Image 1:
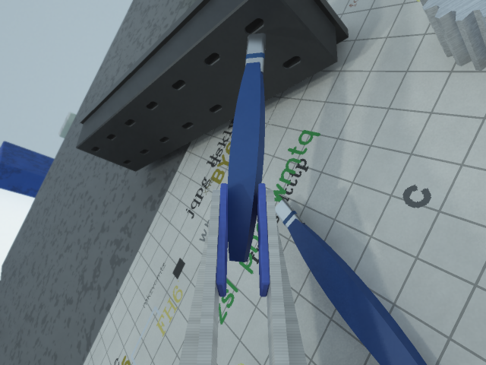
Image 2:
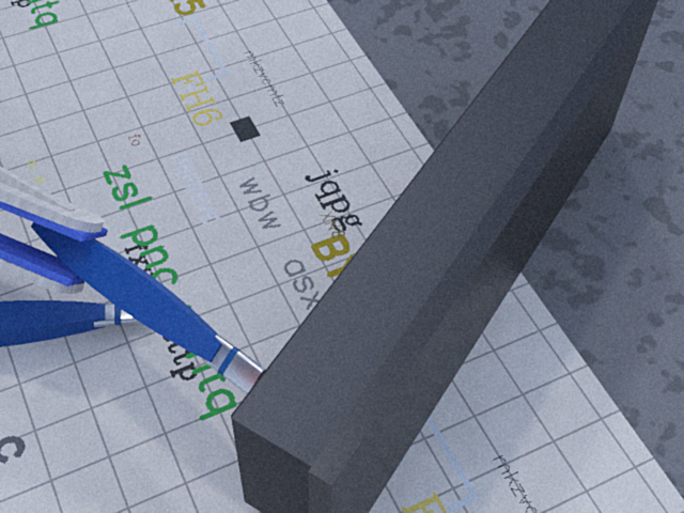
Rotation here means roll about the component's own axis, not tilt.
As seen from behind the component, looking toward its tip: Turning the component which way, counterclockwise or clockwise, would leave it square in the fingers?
clockwise
